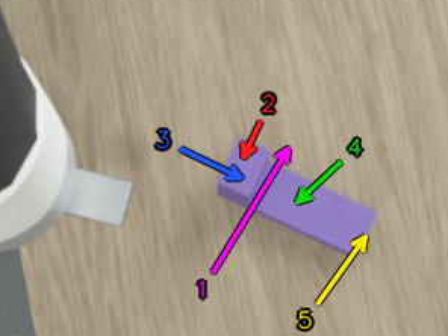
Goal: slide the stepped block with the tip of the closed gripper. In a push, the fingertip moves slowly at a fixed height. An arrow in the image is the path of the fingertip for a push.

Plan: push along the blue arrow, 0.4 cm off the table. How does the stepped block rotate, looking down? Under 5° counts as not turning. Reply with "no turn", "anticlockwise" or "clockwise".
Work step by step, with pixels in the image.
The push goes from (181, 149) to (240, 177).
In the image, it goes mostly right.
The center of mass is at (279, 193).
The push's line passes through the center of mass.
Pushing right, through the center of mass, slides it with almost no turn.
Answer: no turn
